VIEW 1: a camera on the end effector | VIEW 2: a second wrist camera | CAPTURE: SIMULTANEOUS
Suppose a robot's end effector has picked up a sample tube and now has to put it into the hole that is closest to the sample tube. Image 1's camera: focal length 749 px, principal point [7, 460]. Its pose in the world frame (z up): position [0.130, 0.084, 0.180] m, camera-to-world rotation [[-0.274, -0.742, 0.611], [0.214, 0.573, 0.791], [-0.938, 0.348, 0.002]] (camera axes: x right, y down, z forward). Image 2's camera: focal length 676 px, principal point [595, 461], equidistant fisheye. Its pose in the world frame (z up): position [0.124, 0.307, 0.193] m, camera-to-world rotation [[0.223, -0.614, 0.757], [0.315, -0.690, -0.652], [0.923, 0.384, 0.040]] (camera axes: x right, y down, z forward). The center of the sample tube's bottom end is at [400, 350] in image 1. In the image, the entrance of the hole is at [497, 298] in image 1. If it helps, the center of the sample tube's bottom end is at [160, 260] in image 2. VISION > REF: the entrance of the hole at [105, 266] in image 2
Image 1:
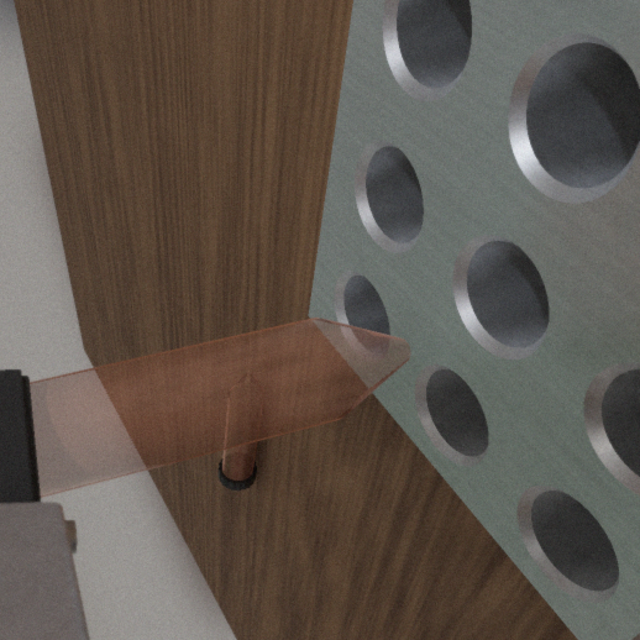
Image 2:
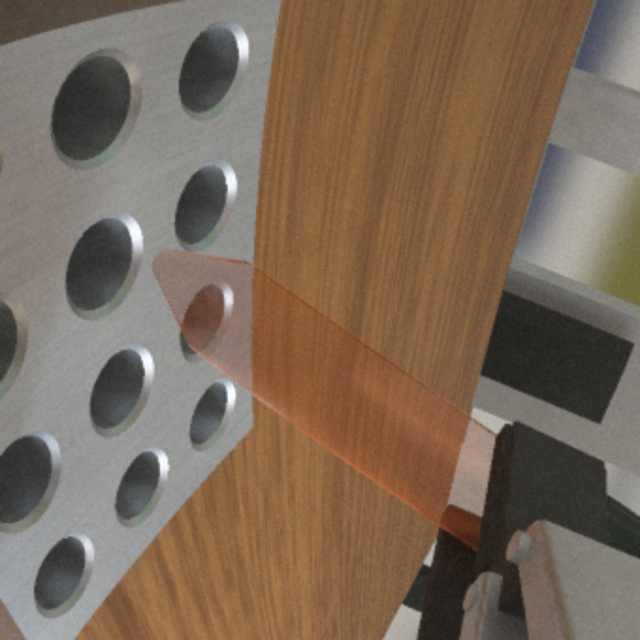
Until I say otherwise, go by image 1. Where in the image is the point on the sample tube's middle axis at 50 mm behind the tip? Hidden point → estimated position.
[203, 399]

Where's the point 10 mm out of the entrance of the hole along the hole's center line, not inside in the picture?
[454, 314]

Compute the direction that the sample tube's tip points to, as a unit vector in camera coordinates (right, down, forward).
[0.95, -0.24, 0.21]

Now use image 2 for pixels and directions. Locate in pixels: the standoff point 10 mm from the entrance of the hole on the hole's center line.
[131, 277]

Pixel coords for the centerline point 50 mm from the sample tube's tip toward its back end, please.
[318, 376]

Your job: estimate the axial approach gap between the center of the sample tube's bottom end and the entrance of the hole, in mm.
20.0 mm

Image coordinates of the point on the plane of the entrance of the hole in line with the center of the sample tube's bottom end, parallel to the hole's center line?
[106, 238]

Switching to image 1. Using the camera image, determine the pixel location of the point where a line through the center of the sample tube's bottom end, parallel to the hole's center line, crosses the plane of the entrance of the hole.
[484, 320]

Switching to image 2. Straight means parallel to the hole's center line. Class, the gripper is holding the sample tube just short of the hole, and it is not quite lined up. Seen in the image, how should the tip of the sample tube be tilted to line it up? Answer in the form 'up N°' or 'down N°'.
down 12°

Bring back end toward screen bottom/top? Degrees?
Toward screen top, 12°

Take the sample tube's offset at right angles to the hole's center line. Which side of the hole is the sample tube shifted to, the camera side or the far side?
The camera side, 4.0 mm.

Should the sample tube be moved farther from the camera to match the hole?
Yes

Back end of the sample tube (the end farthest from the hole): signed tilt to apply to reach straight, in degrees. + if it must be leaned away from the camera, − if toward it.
-7°

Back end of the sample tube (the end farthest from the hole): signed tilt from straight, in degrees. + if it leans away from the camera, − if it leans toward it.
7°

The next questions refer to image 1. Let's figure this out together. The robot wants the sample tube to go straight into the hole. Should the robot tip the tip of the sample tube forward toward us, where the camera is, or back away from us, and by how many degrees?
Forward toward us, 13 degrees.

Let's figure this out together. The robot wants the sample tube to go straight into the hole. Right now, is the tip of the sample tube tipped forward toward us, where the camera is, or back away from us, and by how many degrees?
Back away from us, 13 degrees.

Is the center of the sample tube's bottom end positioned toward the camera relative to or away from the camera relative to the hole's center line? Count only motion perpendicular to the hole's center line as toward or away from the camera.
Away

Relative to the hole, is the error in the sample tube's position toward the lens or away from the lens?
Away from the lens
